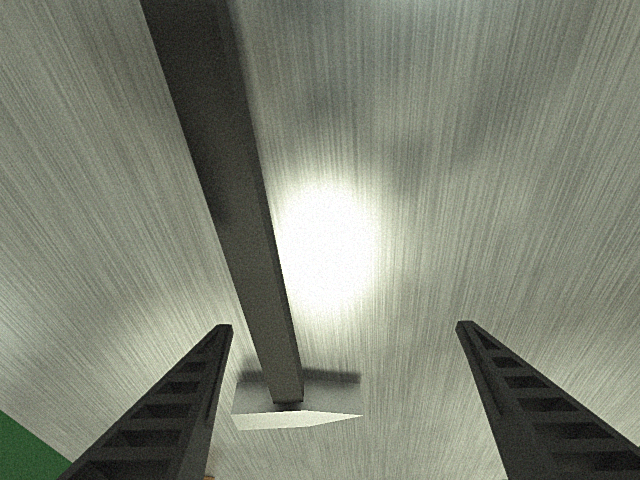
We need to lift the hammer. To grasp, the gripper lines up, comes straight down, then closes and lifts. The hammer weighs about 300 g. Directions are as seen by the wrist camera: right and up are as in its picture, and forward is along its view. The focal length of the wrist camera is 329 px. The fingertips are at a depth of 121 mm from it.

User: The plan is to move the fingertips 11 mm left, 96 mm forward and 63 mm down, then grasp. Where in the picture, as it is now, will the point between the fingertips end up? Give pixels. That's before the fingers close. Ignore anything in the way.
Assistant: (316, 384)

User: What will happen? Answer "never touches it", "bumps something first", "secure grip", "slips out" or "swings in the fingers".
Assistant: secure grip

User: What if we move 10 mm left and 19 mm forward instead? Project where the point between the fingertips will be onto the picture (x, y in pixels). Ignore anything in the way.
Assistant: (317, 314)

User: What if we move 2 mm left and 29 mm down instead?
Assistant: (338, 405)

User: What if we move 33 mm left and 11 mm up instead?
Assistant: (255, 295)

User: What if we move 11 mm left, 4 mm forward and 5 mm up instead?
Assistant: (315, 311)

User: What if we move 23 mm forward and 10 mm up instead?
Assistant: (340, 289)

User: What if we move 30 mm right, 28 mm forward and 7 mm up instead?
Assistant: (405, 295)

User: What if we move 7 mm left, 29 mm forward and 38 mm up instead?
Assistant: (324, 226)

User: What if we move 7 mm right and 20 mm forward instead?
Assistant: (358, 314)
